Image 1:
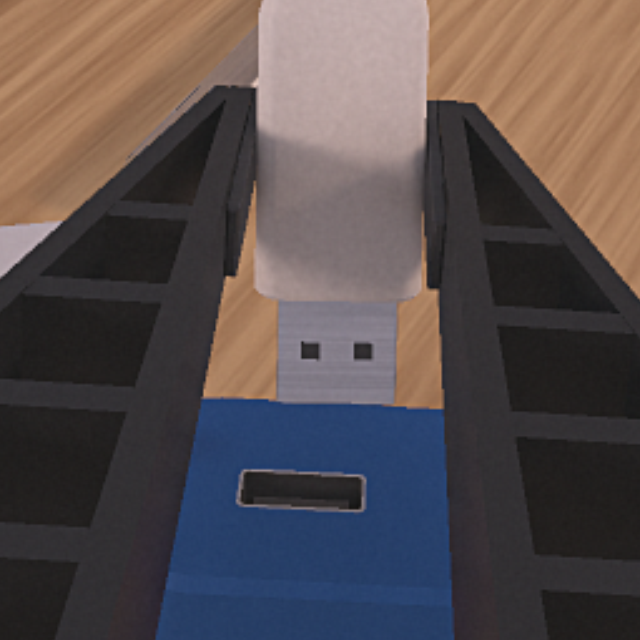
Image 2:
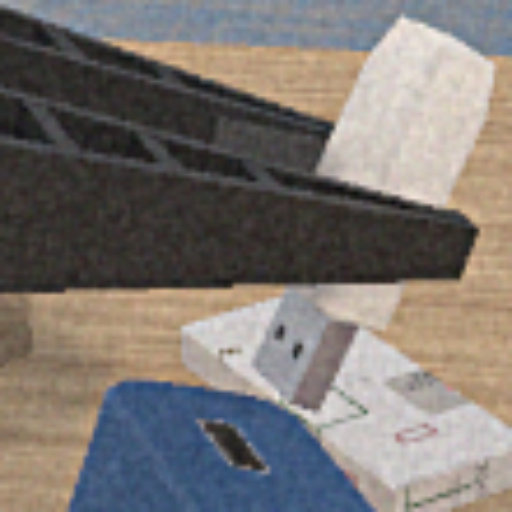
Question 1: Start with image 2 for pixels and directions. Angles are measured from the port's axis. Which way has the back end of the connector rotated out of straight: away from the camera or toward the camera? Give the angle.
Away from the camera, 6°

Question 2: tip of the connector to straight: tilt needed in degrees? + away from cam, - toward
+6°

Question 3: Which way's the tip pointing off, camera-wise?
Toward the camera.

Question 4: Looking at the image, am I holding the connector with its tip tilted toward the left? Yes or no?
Yes

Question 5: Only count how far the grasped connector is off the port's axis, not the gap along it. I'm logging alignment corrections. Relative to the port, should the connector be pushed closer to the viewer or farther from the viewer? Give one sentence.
It should be pushed farther from the viewer.

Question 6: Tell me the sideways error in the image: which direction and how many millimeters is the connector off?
Right, 3.7 mm

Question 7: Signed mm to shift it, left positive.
3.7 mm
